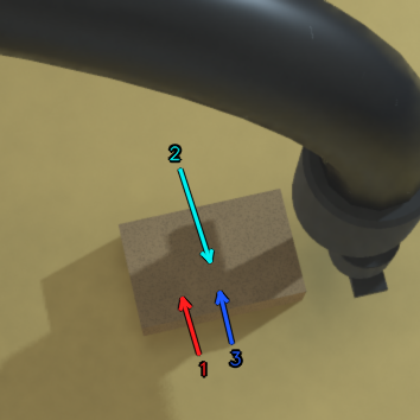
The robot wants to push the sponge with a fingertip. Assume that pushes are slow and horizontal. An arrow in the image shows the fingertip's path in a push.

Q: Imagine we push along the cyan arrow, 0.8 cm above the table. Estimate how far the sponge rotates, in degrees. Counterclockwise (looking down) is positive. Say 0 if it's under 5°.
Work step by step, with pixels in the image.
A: The push goes from (180, 169) to (209, 261).
In the image, it goes mostly down.
The center of mass is at (211, 262).
The push's line passes through the center of mass.
Pushing down, through the center of mass, slides it with almost no turn.
Answer: 0
